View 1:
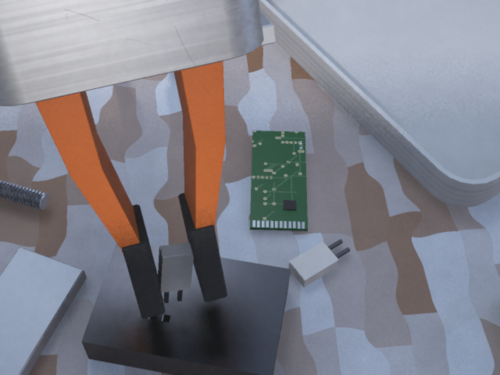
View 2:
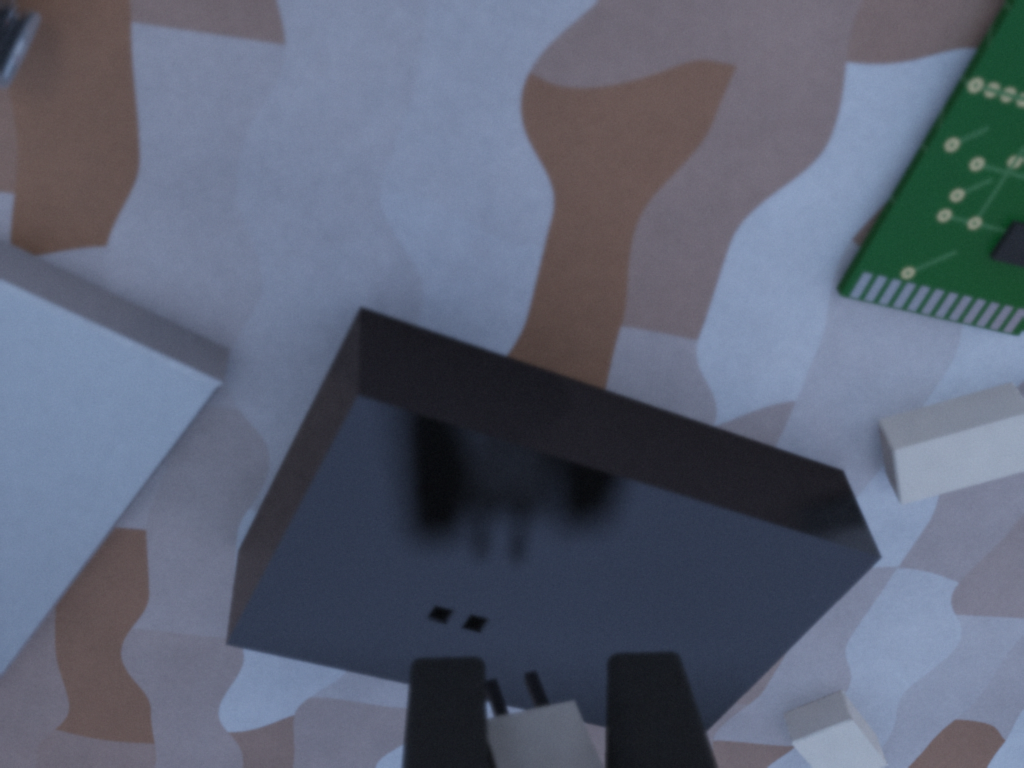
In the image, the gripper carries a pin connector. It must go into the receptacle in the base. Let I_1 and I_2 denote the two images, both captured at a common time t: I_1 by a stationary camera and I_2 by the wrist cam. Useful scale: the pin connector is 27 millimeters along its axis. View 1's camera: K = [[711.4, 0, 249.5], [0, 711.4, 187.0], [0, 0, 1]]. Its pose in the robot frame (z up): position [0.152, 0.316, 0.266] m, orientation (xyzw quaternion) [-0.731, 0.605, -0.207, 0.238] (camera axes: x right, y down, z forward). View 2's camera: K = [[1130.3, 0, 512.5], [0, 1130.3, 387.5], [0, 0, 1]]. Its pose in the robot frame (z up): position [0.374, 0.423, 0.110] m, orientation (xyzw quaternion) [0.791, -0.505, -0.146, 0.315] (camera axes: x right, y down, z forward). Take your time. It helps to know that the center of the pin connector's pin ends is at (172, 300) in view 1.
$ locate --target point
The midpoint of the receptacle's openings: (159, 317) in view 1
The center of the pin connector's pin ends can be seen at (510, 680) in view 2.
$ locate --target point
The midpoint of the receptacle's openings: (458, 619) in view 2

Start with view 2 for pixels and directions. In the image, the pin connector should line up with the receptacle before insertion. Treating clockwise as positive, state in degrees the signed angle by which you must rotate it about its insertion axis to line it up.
+26°
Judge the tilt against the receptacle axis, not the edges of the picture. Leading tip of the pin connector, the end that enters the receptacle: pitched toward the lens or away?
Away
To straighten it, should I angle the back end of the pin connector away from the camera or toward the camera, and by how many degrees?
Away from the camera, 12 degrees
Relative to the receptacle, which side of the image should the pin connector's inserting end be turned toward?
Right
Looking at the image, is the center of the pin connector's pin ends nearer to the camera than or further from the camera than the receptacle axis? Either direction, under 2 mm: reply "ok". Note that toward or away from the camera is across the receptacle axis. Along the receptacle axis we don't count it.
ok
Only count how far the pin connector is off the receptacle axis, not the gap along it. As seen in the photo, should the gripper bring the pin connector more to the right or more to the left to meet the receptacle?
It should bring it more to the left.
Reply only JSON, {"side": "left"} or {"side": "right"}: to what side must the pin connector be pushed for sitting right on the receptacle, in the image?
{"side": "left"}
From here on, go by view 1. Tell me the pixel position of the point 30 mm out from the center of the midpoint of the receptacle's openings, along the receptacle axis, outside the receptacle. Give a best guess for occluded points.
(152, 278)
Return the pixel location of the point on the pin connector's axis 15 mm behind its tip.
(174, 272)
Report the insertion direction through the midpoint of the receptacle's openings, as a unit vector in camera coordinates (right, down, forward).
[-0.01, 0.60, 0.80]
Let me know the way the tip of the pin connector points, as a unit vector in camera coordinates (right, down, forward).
[-0.12, 0.78, 0.62]
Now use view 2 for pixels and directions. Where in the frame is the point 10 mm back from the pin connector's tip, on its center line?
(532, 737)
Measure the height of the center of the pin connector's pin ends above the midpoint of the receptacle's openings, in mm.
10
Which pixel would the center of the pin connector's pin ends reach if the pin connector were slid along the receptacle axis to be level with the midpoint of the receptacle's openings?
(504, 615)
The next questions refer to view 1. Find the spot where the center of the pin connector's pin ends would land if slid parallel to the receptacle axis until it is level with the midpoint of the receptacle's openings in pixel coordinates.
(174, 312)
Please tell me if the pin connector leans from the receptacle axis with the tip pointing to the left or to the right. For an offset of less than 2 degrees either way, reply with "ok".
left
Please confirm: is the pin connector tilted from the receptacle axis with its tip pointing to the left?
yes
